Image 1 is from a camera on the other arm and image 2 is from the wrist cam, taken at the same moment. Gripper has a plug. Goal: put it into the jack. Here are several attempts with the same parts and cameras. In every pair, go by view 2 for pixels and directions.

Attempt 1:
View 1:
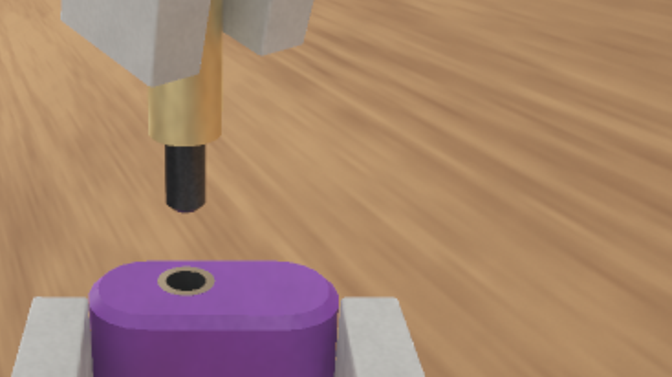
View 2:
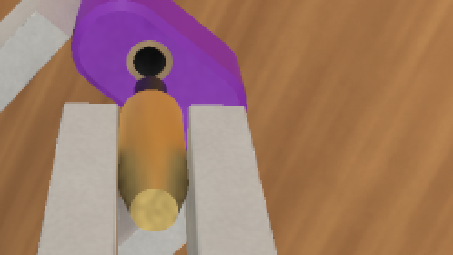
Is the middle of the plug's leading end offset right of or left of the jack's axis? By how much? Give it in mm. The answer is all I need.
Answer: 0.0 mm
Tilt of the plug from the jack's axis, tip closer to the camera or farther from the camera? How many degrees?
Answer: 0°
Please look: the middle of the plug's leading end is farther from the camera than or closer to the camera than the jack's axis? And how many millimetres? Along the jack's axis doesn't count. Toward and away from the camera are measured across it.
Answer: 0.0 mm
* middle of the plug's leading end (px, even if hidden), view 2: (150, 89)
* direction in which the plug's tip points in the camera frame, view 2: [0.06, -0.33, 0.94]
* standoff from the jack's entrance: 11.7 mm

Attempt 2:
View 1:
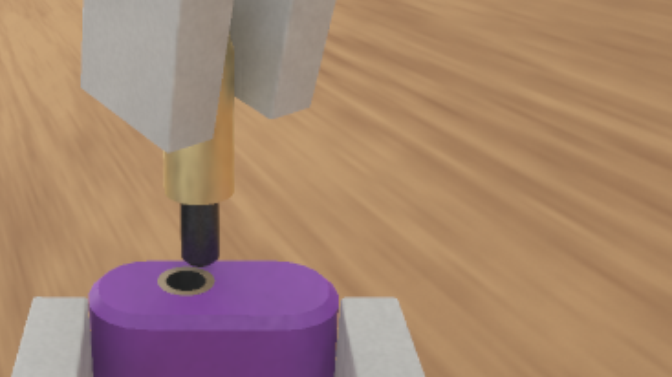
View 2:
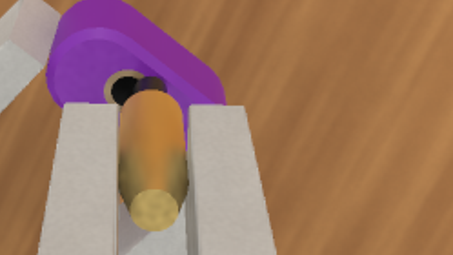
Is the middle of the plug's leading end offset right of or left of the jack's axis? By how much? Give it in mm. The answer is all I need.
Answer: 3.7 mm right
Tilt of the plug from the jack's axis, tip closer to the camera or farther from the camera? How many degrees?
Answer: 2° farther
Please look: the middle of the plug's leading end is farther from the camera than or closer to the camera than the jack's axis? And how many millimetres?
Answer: 1.2 mm closer
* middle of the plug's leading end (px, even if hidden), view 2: (150, 89)
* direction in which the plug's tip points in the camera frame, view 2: [0.06, -0.33, 0.94]
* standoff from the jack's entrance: 1.5 mm

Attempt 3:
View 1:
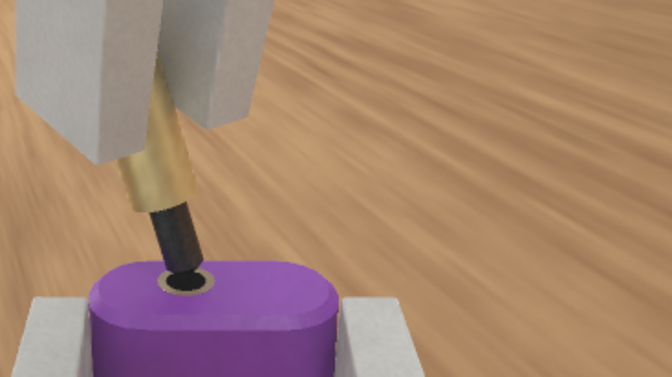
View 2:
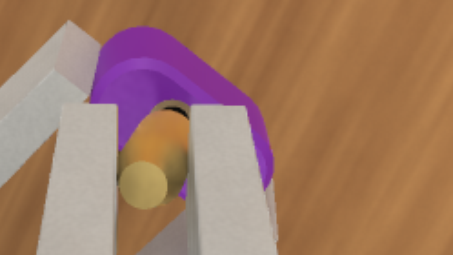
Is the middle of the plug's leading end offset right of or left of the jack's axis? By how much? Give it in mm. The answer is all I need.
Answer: 0.1 mm right
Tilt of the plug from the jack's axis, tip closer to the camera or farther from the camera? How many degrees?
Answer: 15° farther
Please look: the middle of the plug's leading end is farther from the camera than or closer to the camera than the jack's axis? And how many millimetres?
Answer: 0.0 mm
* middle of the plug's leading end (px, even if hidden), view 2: (173, 126)
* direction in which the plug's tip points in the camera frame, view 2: [0.20, -0.08, 0.98]
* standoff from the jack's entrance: 2.0 mm
